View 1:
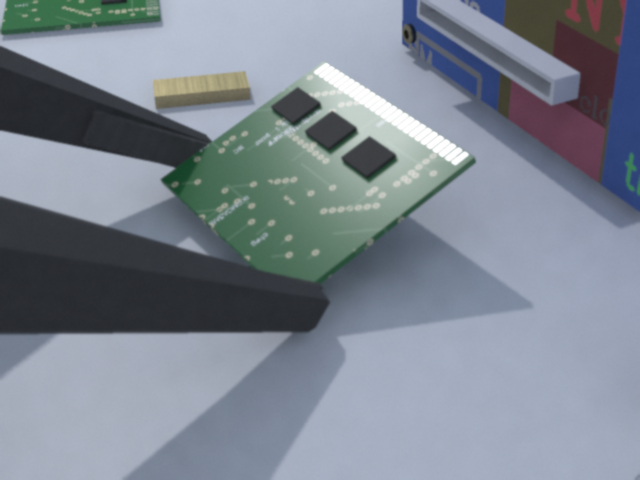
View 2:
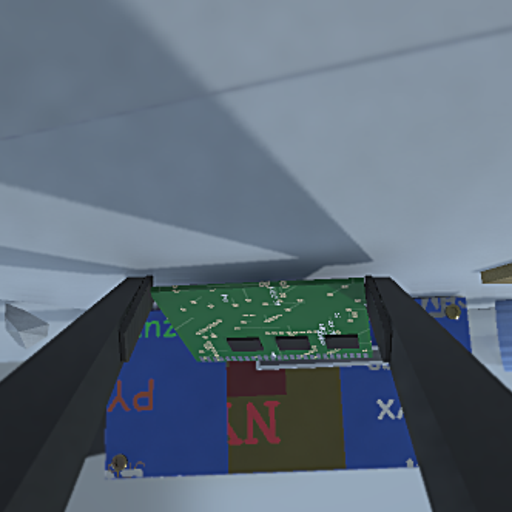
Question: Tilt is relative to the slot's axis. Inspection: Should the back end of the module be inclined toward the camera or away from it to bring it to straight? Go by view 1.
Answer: The back end should be inclined 4.6° toward the camera.
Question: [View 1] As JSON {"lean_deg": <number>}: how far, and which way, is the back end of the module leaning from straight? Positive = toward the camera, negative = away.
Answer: {"lean_deg": -4.6}
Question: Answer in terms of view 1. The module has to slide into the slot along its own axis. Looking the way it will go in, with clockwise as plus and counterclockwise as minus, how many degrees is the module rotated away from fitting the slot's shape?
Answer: +2.5°
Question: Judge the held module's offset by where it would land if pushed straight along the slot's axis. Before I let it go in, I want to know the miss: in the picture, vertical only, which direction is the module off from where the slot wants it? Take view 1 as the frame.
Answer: Down
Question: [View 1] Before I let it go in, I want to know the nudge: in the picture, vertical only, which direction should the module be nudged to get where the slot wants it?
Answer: Up
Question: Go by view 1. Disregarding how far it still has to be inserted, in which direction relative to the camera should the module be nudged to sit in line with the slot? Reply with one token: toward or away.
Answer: away
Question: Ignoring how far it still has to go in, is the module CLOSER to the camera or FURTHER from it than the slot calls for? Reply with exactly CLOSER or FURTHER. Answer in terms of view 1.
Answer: CLOSER
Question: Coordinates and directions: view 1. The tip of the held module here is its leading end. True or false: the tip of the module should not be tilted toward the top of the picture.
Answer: True
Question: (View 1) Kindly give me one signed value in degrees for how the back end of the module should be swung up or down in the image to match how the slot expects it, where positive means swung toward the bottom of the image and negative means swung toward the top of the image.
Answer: -20.9°
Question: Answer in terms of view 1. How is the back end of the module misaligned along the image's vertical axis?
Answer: Tilted down
